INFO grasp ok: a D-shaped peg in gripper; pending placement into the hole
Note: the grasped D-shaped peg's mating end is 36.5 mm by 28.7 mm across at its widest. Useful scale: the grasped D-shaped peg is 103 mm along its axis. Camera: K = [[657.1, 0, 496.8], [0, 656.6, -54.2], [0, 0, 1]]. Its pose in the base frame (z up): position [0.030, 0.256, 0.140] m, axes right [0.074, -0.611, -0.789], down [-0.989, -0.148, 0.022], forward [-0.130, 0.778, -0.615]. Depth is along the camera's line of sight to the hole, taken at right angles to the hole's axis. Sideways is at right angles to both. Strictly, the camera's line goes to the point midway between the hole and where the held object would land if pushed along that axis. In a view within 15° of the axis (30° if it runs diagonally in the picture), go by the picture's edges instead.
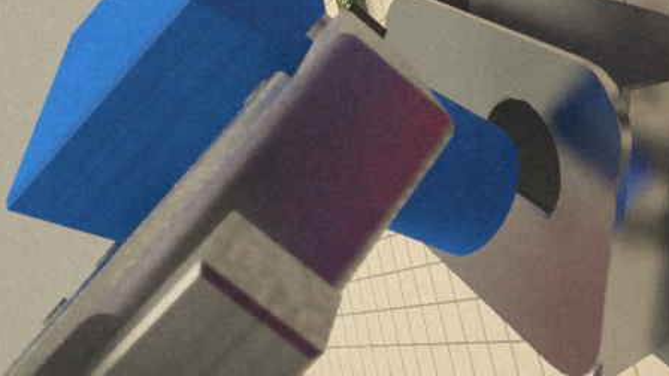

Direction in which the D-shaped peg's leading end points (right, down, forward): [0.66, 0.52, 0.54]
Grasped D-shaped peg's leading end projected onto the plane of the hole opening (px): (532, 169)
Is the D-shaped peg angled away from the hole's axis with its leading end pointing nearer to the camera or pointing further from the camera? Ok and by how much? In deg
Further, 16°
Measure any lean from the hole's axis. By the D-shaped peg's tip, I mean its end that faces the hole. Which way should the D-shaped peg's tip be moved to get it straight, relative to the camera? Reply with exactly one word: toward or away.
toward
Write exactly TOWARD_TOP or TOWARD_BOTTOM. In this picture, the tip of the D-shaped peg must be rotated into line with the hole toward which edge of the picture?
TOWARD_TOP
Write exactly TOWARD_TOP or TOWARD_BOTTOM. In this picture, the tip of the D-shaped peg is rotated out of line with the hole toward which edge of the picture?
TOWARD_BOTTOM
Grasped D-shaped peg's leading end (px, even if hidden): (472, 188)
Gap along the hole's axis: 22.5 mm
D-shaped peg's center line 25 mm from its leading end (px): (406, 157)
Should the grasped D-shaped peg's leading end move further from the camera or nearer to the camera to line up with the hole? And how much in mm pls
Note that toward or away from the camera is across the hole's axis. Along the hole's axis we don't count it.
Further, 6.4 mm
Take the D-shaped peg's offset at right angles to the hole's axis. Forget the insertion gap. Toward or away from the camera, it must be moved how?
Away from the camera
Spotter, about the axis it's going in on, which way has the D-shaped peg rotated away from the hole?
Clockwise
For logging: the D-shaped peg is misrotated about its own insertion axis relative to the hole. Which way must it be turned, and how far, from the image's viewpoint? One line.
counterclockwise 24 degrees
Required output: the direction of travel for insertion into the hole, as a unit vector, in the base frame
[0.00, 0.00, -1.00]
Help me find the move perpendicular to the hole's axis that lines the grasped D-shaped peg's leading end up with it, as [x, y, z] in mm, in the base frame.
[-0.1, 7.5, 0.0]
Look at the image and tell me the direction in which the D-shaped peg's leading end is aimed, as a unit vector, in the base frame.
[-0.54, -0.06, -0.84]
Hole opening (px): (516, 160)
